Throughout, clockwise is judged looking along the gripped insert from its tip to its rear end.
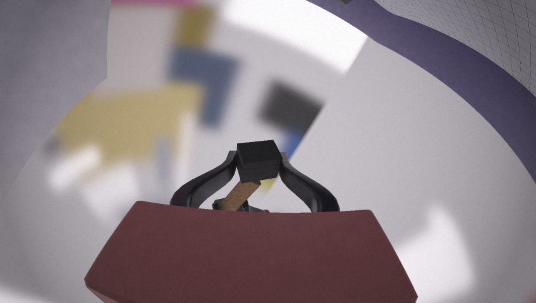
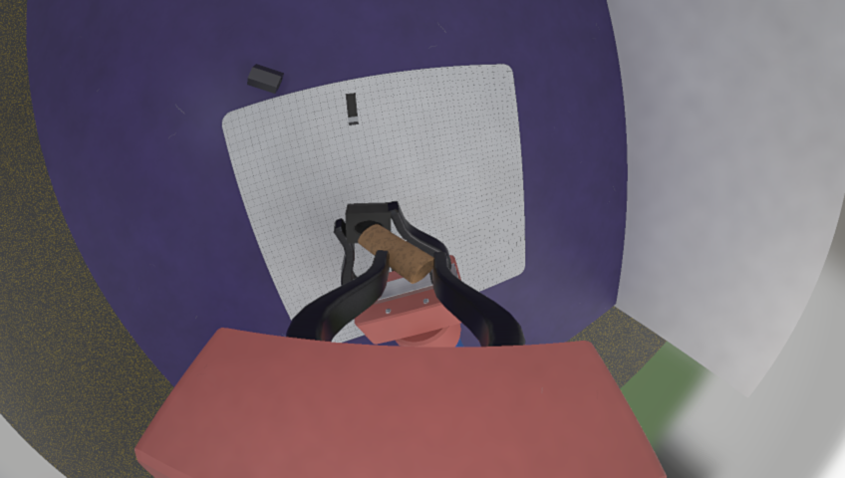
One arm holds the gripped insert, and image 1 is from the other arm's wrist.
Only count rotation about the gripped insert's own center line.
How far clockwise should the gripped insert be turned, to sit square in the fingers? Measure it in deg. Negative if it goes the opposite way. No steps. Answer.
-26.8
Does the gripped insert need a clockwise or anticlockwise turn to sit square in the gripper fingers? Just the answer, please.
anticlockwise
